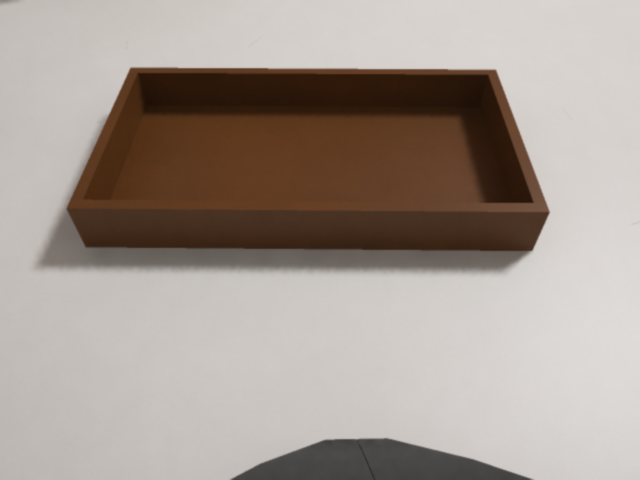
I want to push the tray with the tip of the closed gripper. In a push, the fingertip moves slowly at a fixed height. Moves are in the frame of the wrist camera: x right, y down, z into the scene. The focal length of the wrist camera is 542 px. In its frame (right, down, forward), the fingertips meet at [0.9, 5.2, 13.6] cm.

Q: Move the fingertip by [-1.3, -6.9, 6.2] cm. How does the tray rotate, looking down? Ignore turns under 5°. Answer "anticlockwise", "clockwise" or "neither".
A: neither

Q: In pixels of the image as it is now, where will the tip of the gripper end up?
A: [309, 191]
